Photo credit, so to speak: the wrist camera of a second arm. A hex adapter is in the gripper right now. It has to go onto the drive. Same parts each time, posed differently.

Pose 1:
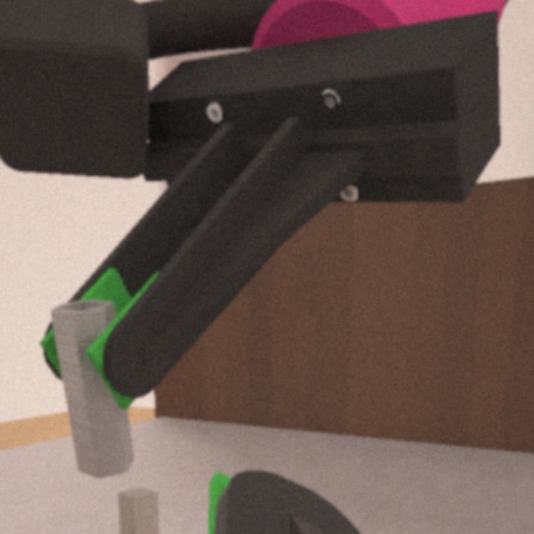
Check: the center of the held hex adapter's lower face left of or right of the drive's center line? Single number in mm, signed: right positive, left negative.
-6.3

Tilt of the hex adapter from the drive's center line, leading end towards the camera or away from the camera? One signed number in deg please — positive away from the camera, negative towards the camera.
12

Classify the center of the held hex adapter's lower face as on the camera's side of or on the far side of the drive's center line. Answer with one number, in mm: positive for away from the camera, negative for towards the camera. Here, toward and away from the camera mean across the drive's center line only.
9.7

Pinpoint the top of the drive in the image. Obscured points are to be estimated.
(137, 492)

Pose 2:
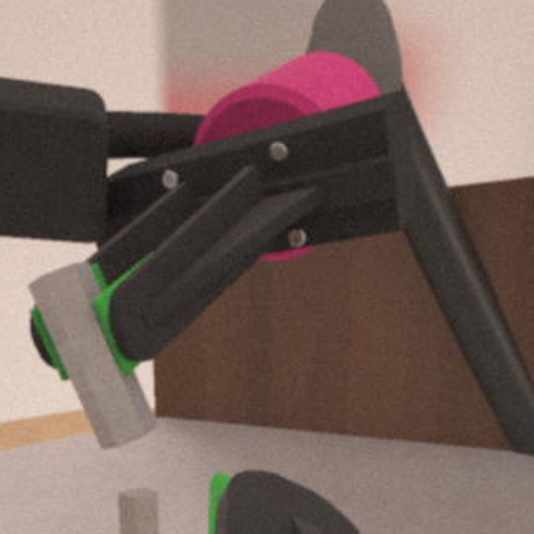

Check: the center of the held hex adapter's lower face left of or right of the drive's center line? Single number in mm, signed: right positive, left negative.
-1.0

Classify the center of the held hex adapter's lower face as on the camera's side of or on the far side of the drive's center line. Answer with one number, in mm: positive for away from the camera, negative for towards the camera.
1.4

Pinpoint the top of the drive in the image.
(137, 492)

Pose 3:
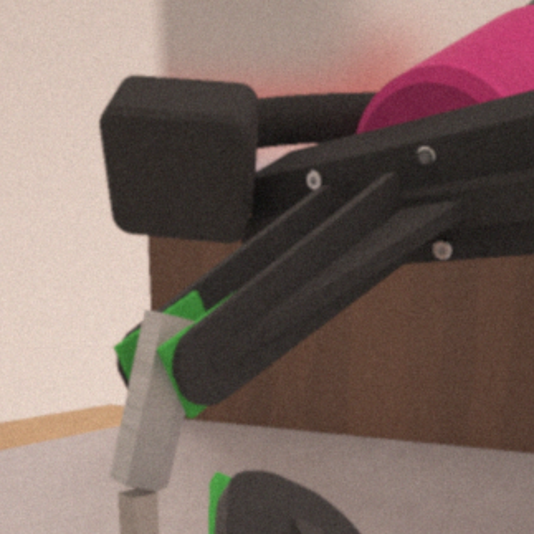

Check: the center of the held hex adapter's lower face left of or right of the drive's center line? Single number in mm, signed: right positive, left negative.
0.4

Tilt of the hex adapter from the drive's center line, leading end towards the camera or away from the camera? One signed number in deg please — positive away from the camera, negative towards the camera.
0

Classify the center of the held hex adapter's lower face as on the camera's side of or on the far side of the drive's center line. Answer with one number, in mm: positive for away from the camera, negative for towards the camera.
1.6

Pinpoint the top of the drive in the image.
(137, 492)

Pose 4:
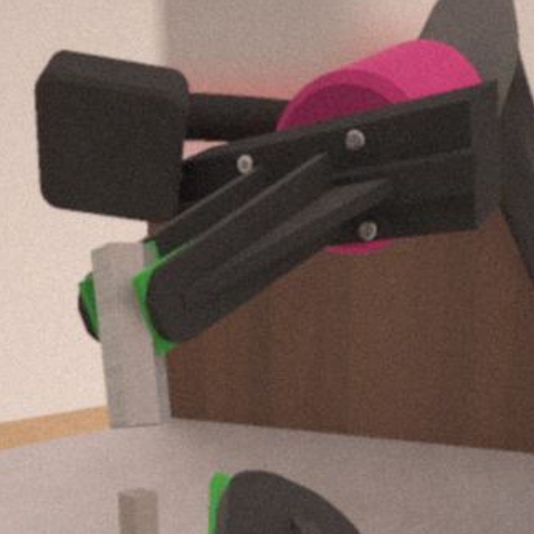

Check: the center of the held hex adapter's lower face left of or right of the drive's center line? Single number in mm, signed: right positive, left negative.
1.4

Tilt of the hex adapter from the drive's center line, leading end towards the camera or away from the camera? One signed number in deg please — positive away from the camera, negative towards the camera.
-10

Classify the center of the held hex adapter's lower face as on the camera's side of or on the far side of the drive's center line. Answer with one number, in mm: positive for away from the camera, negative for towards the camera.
-0.8

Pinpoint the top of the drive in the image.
(137, 492)

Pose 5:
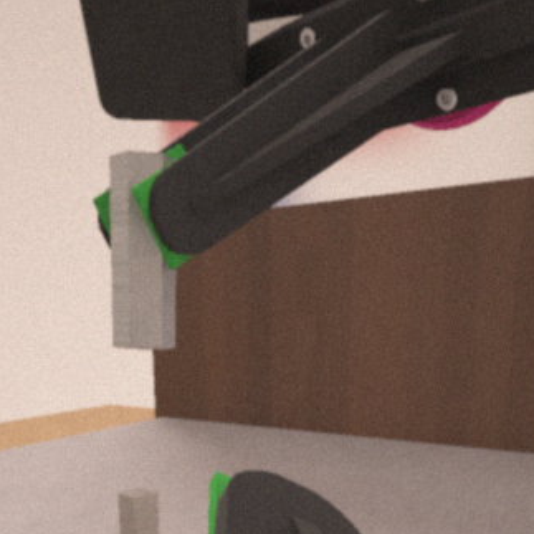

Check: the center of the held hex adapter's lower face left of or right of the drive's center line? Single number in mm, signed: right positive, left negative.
2.8

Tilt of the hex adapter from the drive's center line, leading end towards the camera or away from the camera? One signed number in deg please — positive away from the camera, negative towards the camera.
0

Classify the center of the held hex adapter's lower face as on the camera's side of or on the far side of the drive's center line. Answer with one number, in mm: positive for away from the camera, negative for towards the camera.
2.2

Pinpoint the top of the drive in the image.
(137, 492)

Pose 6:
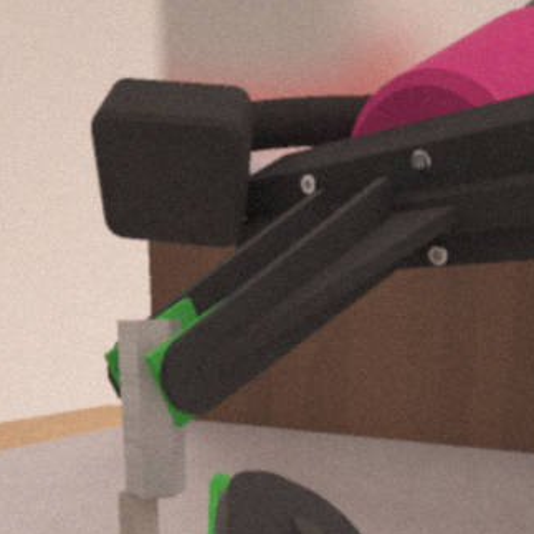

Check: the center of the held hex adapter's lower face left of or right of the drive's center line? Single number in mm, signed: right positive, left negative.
4.0

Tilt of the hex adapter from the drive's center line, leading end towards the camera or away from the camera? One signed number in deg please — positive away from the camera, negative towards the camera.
0

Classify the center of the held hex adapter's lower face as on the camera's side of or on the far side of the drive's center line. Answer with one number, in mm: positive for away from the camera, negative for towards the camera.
-0.9

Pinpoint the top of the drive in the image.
(137, 492)

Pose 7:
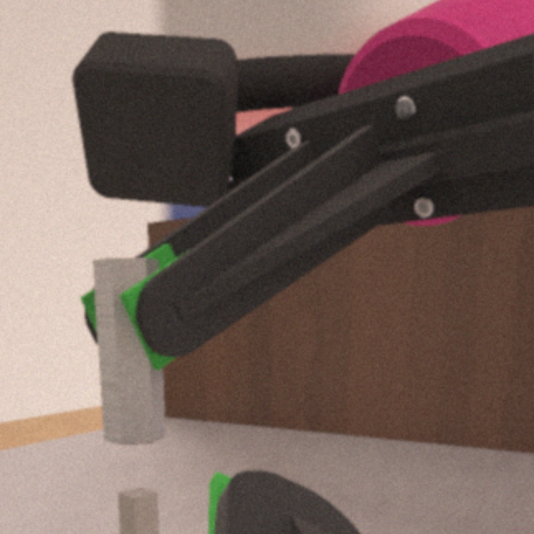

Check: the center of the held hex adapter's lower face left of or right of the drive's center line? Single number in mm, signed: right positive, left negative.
0.0

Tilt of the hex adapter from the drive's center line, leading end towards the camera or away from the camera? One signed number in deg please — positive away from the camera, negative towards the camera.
0

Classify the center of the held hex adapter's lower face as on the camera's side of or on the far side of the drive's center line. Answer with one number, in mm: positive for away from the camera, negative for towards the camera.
0.0

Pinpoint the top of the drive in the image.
(137, 492)

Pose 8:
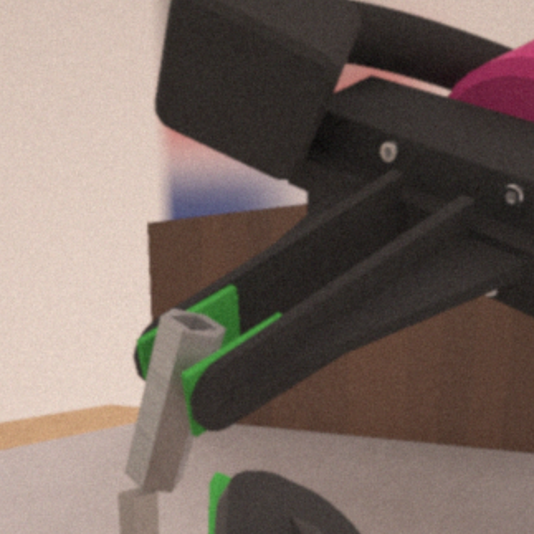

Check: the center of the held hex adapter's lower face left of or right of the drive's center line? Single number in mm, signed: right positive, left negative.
3.6

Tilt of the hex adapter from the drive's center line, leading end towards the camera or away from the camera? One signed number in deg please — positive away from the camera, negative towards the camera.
20

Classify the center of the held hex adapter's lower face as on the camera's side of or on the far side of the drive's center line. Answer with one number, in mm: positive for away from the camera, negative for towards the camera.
2.4

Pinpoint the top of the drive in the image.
(137, 492)
